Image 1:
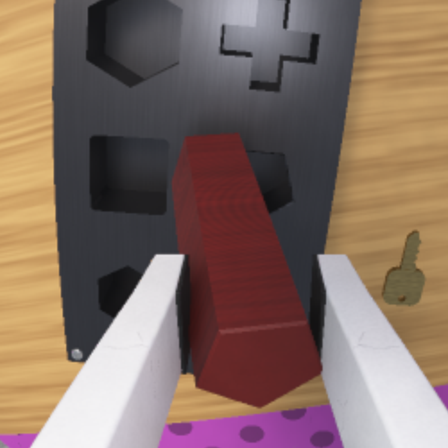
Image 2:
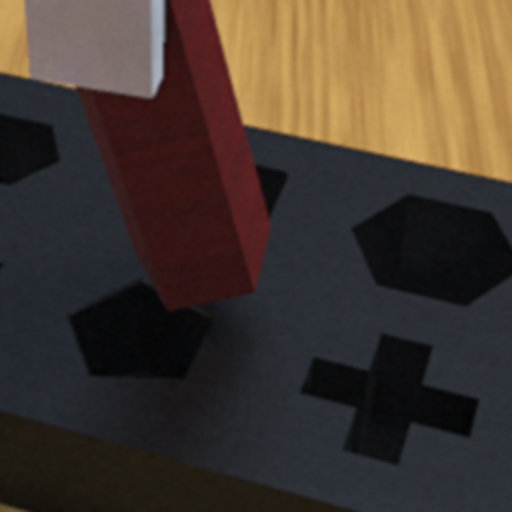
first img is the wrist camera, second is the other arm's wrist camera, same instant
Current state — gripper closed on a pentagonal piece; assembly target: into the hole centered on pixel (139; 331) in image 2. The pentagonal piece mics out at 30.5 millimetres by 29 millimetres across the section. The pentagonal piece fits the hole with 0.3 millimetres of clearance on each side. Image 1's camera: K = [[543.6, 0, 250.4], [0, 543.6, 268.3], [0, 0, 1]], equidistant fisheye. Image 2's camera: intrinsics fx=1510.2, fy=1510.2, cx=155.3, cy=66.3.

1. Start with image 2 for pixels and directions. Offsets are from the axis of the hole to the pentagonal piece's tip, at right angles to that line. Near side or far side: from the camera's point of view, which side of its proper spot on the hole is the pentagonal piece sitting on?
Far side
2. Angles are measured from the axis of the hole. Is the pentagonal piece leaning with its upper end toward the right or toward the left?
Its upper end is leaning toward the left.
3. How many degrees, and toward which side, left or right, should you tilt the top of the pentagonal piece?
13.5 degrees, right
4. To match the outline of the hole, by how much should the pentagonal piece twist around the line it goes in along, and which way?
Clockwise, 5.4°.
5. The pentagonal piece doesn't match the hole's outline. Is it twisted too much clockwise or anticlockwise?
anticlockwise
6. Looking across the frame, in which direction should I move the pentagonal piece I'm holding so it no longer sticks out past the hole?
To the left.
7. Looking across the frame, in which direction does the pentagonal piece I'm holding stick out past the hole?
To the right.
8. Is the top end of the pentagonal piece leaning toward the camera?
Yes
